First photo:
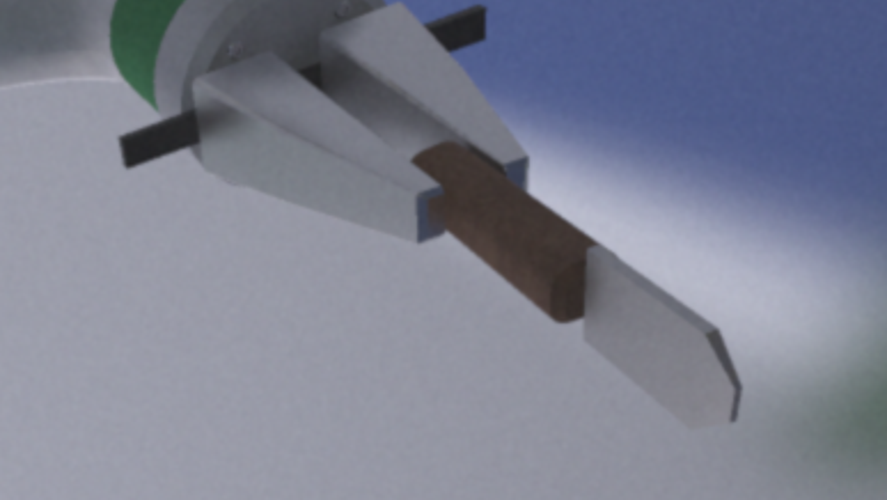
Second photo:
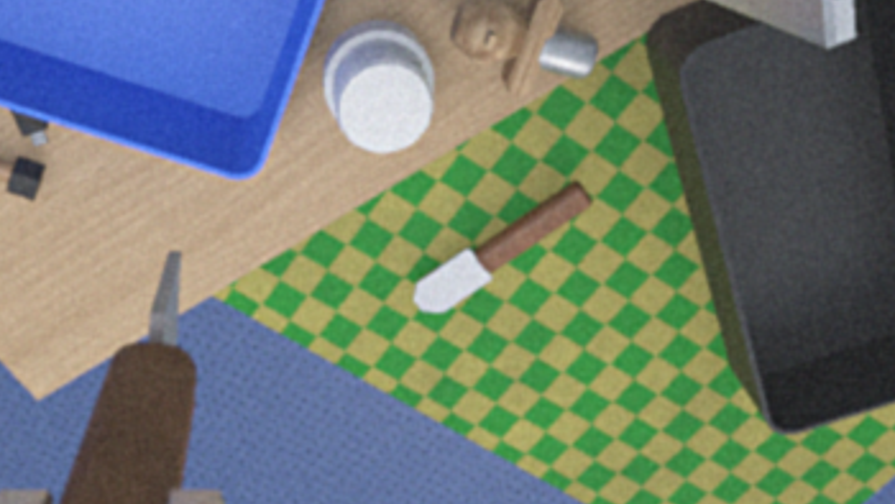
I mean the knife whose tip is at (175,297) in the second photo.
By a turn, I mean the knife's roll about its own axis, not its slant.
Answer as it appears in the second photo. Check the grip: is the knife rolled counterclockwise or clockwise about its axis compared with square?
Clockwise

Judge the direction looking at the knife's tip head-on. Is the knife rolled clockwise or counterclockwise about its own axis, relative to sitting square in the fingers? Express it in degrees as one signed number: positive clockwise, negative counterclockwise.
-5
